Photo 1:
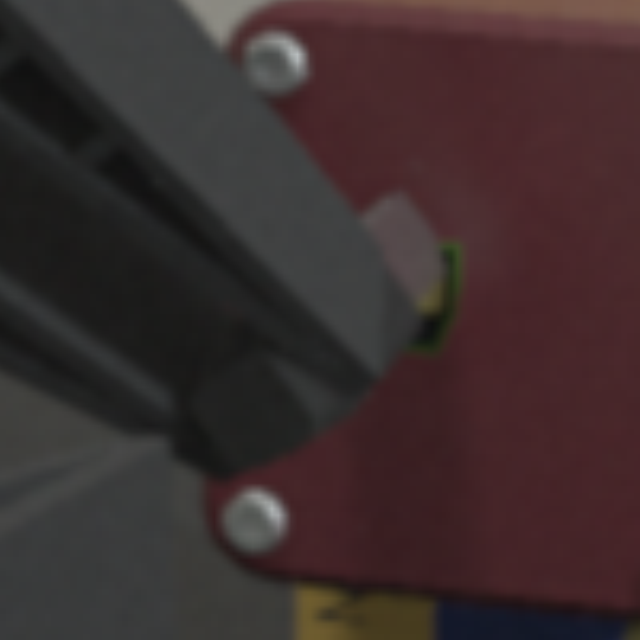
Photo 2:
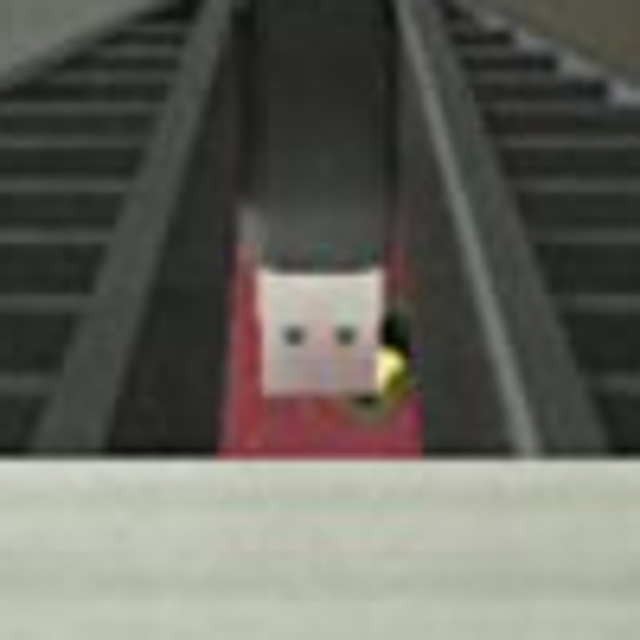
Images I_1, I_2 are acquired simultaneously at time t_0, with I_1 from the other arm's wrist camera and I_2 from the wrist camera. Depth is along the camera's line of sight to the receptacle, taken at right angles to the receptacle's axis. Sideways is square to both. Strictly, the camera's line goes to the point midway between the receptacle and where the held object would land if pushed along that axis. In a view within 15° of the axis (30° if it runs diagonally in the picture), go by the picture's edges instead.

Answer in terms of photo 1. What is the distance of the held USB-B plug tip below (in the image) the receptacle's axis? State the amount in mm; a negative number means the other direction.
-3
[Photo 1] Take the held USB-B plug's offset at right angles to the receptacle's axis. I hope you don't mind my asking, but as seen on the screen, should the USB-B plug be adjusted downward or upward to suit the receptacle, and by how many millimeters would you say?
Downward, 3 mm
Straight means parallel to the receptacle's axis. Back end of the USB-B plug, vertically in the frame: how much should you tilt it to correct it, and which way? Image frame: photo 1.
11.2°, up
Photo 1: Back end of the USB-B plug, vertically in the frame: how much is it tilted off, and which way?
11.2°, down
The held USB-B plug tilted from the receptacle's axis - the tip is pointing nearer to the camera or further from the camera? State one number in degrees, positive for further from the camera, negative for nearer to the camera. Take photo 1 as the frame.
-5.8
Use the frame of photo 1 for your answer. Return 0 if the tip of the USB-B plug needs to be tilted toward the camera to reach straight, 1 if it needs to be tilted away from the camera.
1
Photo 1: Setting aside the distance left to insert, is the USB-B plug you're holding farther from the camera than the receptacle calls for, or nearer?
Nearer
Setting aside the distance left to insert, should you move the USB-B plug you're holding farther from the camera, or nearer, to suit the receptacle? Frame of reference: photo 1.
Farther
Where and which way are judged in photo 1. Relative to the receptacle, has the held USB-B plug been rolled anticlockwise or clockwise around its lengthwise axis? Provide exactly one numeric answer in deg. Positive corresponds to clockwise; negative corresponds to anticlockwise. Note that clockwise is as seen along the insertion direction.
-38.3
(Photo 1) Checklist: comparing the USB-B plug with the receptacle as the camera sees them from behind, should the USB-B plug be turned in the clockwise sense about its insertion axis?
Yes
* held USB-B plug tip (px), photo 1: (391, 251)
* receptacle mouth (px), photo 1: (400, 295)
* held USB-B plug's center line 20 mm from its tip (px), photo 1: (313, 342)
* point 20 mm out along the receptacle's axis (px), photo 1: (322, 331)
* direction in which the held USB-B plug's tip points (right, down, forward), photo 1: [0.19, -0.37, 0.91]
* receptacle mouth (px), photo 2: (355, 344)
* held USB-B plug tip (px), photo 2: (319, 361)
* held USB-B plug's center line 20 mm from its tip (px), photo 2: (320, 136)
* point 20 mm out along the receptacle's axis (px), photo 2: (318, 160)
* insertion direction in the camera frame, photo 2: [0.13, 0.71, 0.69]
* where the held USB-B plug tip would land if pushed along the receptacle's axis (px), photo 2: (324, 382)
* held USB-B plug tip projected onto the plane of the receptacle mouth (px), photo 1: (400, 247)
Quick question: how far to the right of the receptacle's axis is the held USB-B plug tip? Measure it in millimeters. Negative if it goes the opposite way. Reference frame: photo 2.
-3
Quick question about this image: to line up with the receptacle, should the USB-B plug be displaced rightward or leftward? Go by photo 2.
It should be displaced rightward.
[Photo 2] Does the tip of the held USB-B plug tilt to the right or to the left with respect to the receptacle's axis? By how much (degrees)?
9.0° left
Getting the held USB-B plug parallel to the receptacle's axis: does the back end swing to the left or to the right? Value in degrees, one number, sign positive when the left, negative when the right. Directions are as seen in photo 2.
+9.0
